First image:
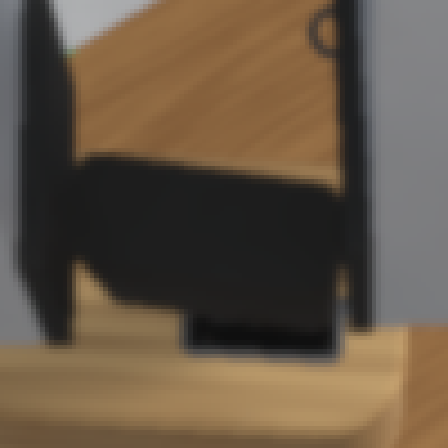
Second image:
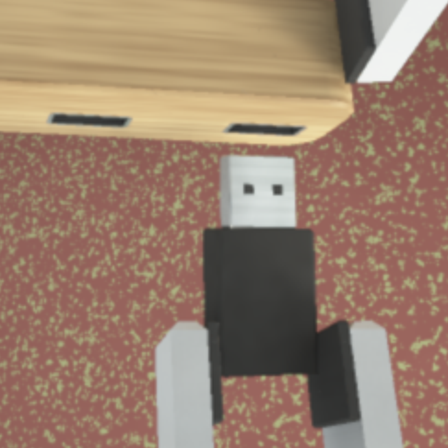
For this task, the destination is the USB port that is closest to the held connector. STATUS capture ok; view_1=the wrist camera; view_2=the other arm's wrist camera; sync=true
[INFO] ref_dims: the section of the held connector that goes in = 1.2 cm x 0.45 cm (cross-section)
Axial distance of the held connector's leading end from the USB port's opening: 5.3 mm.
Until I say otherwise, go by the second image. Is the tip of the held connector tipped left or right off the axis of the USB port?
right
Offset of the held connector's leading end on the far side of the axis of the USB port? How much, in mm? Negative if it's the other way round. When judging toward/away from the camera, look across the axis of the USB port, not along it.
-2
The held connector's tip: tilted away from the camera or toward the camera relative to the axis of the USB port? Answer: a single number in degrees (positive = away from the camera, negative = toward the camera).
-10
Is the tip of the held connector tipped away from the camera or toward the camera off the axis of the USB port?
toward
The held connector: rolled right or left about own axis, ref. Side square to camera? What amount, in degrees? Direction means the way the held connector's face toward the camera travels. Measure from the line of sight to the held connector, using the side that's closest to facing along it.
right, 24 degrees
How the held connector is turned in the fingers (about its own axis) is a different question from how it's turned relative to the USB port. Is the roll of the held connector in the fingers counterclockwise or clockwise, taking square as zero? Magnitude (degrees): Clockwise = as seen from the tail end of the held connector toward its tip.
clockwise, 11 degrees
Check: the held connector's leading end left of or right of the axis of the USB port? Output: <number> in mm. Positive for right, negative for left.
-2
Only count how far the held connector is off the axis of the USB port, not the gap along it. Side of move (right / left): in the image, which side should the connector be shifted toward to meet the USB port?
Right
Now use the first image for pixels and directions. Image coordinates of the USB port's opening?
(262, 324)
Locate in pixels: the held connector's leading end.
(235, 292)
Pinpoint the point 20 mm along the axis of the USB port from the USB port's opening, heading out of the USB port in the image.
(249, 246)
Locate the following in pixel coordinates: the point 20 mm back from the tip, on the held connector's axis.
(218, 255)
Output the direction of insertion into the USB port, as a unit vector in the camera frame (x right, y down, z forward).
[-0.01, 0.32, 0.95]
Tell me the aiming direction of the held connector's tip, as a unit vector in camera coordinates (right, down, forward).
[-0.01, 0.15, 0.99]
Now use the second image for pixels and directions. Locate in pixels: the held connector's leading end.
(256, 156)
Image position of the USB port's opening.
(264, 129)
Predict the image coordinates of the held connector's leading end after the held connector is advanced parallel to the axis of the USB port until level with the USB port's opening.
(254, 127)
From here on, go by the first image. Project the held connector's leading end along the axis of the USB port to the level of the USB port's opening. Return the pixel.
(239, 311)
